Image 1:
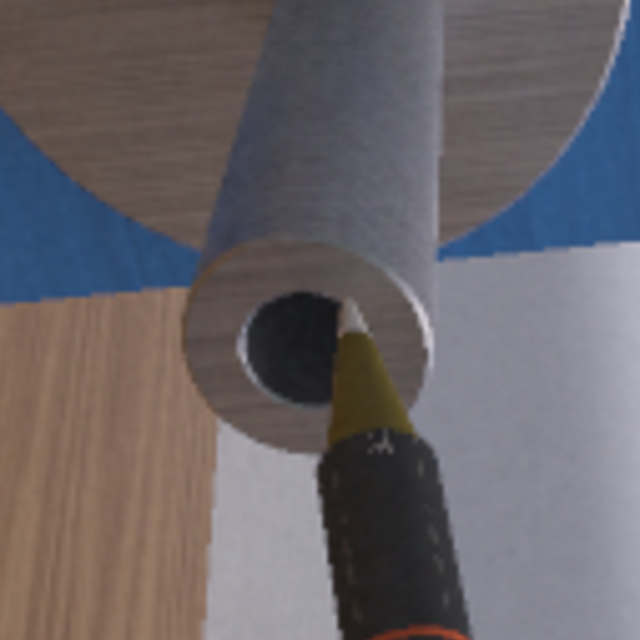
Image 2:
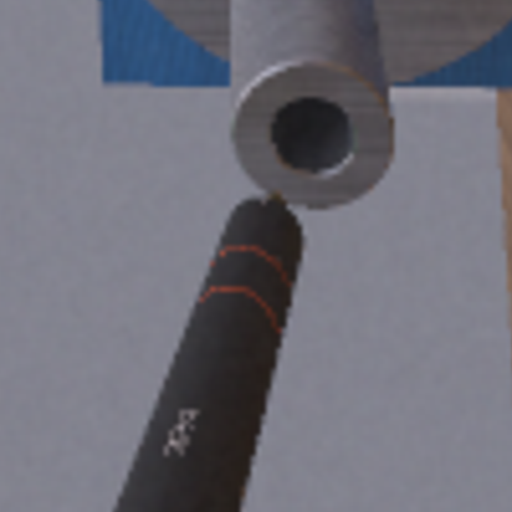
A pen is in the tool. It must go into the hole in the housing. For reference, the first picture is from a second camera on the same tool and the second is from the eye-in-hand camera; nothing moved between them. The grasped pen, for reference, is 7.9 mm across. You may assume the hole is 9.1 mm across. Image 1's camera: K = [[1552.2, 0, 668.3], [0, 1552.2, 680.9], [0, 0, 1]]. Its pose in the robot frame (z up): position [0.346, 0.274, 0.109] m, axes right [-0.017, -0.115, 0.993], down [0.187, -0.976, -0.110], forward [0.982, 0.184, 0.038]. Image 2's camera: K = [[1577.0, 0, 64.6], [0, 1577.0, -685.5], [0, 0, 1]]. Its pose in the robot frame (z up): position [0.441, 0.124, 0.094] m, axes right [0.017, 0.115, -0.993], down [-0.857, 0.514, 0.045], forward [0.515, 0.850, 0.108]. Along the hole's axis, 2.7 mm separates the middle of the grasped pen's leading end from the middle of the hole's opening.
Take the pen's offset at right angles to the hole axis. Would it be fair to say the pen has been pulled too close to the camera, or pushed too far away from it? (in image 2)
pushed
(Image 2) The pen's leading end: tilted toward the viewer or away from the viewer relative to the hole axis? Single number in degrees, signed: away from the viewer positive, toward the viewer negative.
21
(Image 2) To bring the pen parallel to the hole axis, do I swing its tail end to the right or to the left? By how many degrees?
6 deg right
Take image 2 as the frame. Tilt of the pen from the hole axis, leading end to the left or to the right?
Right
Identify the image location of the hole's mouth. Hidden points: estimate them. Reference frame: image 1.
[308, 352]
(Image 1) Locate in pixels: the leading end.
[348, 302]
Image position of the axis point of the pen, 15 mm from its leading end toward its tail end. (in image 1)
[377, 471]
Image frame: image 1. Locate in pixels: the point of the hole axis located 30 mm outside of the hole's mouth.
[269, 598]
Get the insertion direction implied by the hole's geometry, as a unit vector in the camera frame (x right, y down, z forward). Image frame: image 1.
[-0.10, -0.64, 0.76]
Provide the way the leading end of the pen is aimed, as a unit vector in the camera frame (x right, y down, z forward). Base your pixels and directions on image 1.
[-0.23, -0.85, 0.47]
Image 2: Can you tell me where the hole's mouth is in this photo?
[312, 137]
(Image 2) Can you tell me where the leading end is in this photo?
[278, 193]
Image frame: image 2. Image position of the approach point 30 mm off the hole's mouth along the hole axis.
[330, 350]
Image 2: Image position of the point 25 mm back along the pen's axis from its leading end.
[252, 275]
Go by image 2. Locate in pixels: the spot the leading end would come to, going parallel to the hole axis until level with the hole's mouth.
[277, 177]
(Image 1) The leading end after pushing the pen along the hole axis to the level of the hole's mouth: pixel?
[350, 285]
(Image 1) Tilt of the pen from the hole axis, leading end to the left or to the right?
Left
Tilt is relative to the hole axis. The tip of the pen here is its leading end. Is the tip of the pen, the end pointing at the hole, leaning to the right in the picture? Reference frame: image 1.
No
